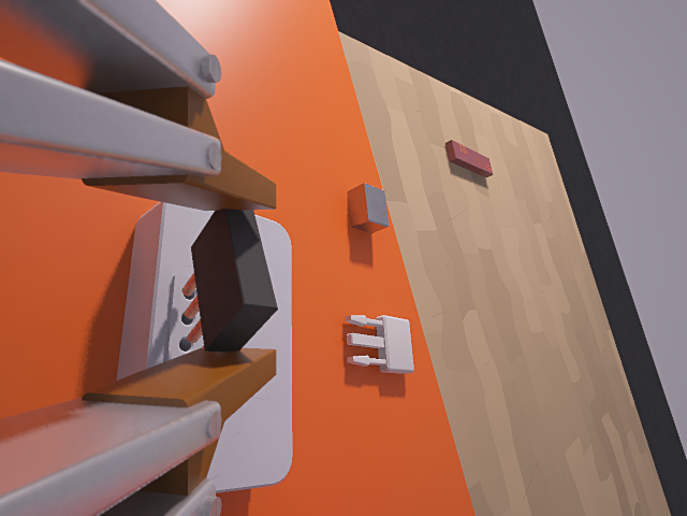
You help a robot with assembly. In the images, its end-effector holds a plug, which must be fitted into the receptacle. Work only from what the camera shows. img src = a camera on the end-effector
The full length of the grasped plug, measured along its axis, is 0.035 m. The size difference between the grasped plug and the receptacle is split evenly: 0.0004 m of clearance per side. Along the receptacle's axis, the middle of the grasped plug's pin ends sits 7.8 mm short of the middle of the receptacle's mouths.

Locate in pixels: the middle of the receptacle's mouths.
[187, 331]
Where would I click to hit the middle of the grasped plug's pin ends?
[190, 326]
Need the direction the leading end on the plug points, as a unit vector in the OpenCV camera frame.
[-0.58, 0.60, 0.54]
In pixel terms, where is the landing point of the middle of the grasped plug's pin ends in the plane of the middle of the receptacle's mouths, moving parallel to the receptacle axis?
[177, 330]
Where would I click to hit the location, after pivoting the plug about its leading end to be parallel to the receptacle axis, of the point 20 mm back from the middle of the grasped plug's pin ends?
[229, 311]
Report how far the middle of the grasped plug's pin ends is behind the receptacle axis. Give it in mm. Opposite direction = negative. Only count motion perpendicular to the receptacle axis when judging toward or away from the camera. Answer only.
-3
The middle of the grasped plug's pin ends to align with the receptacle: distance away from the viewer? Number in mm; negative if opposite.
3
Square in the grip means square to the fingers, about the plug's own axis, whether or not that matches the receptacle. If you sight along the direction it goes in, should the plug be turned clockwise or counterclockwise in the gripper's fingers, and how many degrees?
Counterclockwise, 12.4 degrees
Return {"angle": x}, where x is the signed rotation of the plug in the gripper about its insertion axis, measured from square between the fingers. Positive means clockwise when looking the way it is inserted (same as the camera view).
{"angle": 12.4}
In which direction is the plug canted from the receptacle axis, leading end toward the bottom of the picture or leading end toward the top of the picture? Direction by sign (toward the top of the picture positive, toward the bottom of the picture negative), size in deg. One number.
-20.6
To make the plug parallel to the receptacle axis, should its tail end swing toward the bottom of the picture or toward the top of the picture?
down
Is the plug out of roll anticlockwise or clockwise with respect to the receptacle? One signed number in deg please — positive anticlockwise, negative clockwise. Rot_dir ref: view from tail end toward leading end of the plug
0.7
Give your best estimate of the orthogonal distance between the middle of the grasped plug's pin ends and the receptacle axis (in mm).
3
